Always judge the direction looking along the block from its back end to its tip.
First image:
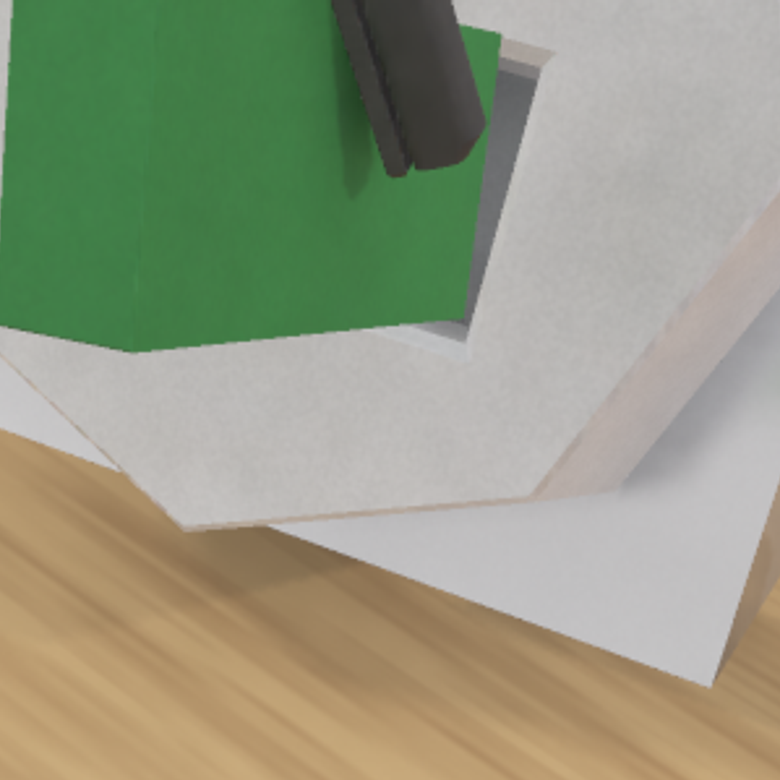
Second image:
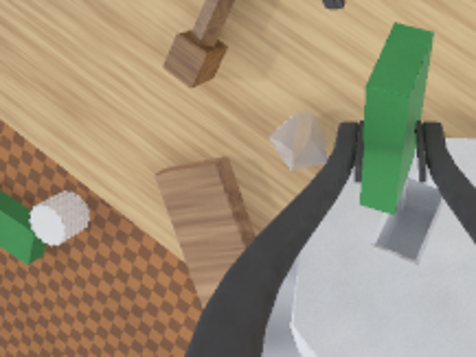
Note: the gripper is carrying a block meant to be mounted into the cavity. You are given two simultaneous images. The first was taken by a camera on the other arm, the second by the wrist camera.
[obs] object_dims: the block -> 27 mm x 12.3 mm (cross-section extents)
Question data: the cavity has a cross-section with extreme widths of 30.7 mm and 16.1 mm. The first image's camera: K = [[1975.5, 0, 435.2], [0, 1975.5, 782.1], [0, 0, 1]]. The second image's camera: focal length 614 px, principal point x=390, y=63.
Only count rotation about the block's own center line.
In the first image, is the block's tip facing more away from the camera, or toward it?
away
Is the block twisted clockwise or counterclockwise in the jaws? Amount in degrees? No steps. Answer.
clockwise, 17 degrees
